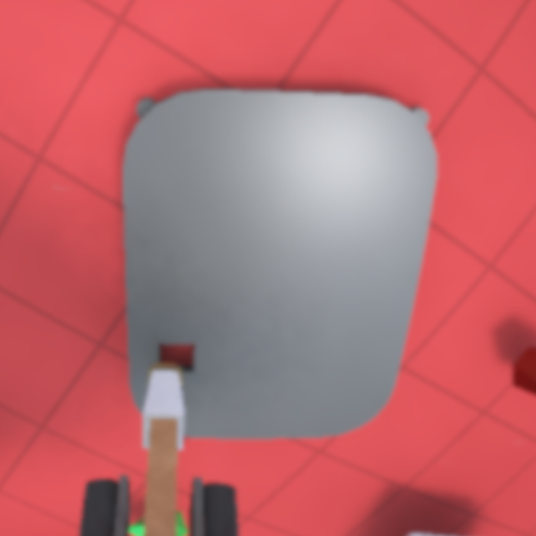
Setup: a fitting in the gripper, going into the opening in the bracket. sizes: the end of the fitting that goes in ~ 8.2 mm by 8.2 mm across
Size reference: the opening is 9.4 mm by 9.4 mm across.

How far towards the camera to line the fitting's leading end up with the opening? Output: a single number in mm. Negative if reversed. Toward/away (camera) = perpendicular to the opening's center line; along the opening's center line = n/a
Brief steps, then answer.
Tip at x=165, y=367, opening at x=177, y=358
Gap along the axis ≈ 0.5 mm
Pushed straight in, it lands at x=165, y=366
Its miss has a component of 9.1 px farther from the camera
Scale that way ≈ 2.93 px/mm
Offset = 9.1 / 2.93 = 3.1 mm
Answer: +3.1

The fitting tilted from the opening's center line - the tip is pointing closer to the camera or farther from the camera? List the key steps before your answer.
If it were straight, the fitting would be seen about 37° from end-on
It's seen about 46° from end-on
Its tail end leans 46 - 37 = 9° farther from the camera, so its tip points closer to the camera
Answer: closer

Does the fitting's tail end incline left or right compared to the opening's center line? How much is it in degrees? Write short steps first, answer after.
Tip at x=165, y=367
30 mm back along its center line: x=162, y=456
If it were straight, that would be at x=159, y=444
The difference has a component of 4.3 px right
At about 4.29 px/mm, that's 4.3 / 4.29 = 1.0 mm
Its tail end leans asin(1.0 / 30) = 2° that way, so its tip points left
Answer: 2 degrees right
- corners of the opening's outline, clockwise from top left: x=159, y=343, x=194, y=344, x=194, y=372, x=159, y=371
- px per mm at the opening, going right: 3.7
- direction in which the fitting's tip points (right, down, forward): [0.00, -0.50, 0.87]
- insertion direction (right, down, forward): [0.03, -0.36, 0.93]
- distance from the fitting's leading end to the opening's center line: 4.3 mm
